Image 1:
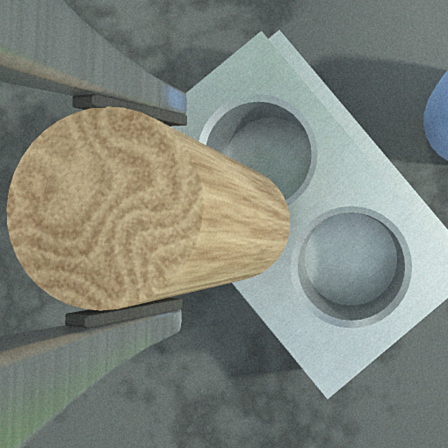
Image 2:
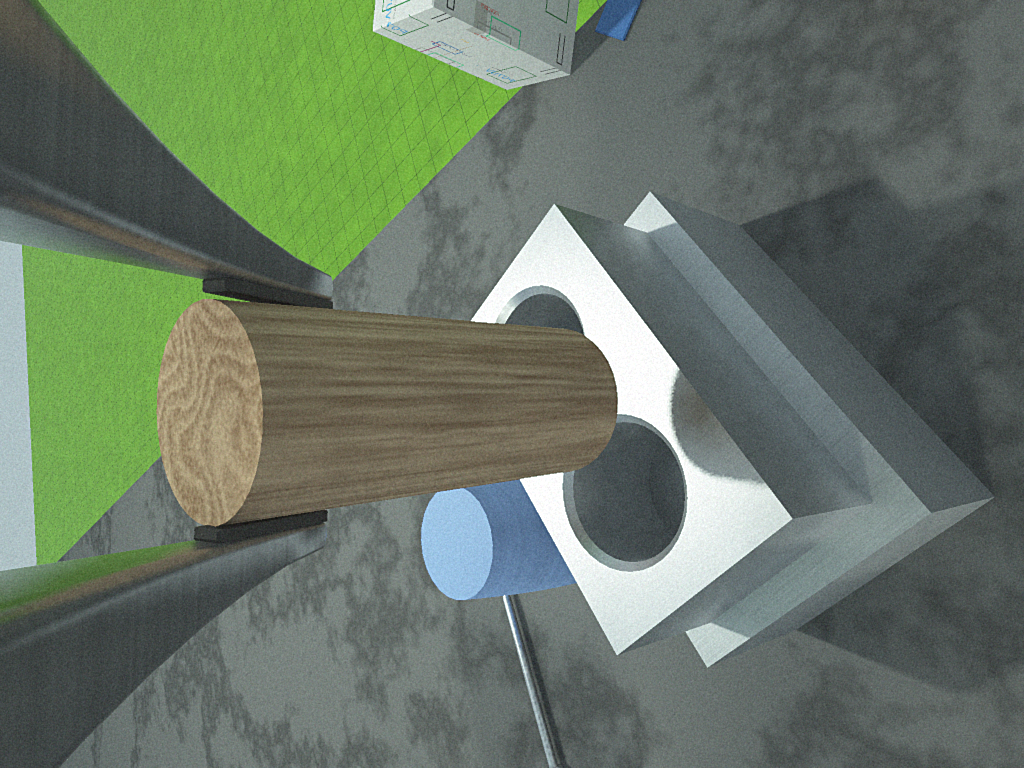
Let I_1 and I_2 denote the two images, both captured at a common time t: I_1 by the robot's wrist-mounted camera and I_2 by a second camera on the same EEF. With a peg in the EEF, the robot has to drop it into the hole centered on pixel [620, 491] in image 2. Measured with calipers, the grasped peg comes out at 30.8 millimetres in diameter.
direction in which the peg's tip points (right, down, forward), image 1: [0.08, 0.09, 0.99]

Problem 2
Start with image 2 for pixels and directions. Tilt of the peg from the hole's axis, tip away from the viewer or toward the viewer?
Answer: away

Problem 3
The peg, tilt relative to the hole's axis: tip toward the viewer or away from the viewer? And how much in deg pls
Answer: away, 4°
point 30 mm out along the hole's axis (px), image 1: [241, 143]

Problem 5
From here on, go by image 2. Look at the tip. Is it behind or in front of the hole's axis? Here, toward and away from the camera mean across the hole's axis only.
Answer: in front

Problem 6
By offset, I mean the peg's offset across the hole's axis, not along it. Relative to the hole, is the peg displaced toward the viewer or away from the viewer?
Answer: Toward the viewer
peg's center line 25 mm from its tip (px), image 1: [206, 220]
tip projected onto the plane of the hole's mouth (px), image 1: [248, 222]
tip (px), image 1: [233, 223]
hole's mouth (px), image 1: [257, 153]

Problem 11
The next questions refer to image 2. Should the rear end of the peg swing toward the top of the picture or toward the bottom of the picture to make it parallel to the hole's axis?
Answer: up

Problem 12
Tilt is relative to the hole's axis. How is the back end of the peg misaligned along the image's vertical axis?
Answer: Tilted down
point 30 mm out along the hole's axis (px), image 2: [531, 500]
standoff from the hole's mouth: 24.8 mm
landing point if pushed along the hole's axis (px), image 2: [628, 402]
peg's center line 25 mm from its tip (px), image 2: [476, 403]
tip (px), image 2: [558, 400]
